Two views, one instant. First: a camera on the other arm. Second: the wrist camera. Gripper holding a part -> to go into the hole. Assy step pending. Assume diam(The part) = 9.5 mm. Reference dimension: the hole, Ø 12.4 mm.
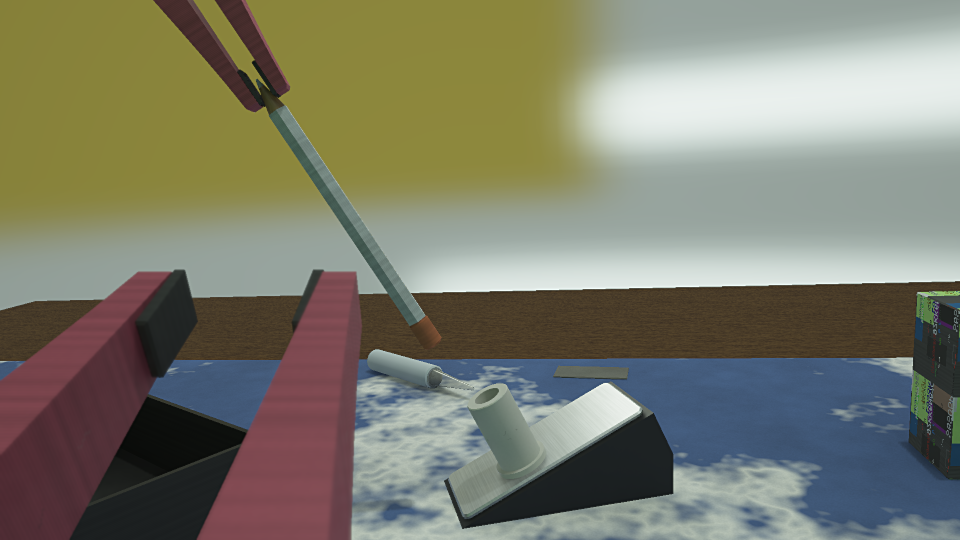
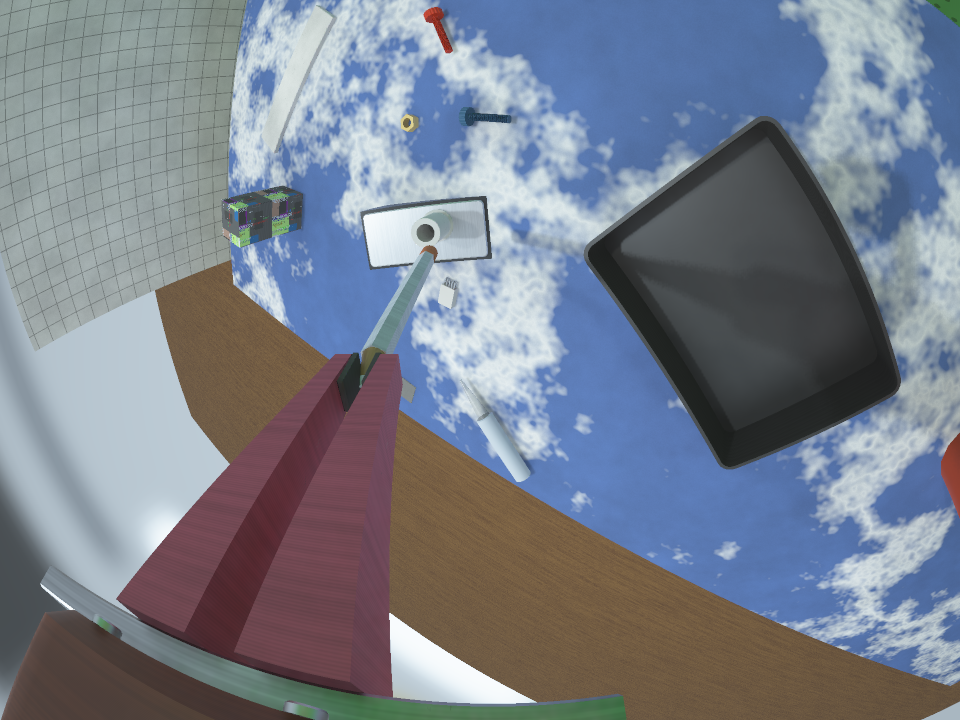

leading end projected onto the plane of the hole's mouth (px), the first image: (465, 401)
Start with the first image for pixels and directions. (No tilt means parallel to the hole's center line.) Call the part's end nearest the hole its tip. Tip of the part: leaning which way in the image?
Right
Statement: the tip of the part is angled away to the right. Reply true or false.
true
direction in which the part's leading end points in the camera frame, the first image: [0.53, 0.83, 0.18]
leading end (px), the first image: (433, 344)
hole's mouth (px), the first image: (486, 395)
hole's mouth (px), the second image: (425, 233)
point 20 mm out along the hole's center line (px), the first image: (466, 359)
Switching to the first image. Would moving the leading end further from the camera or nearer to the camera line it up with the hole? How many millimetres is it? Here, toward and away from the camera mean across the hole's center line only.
nearer, 7.4 mm
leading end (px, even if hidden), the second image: (429, 252)
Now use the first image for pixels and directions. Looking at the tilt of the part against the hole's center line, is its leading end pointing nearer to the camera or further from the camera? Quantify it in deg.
nearer, 3.9 degrees
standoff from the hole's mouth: 31.2 mm
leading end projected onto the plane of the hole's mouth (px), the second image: (440, 242)
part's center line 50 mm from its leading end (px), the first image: (372, 252)
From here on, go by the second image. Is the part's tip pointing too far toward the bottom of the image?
No
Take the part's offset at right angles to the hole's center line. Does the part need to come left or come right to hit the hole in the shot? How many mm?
Left, 10.2 mm
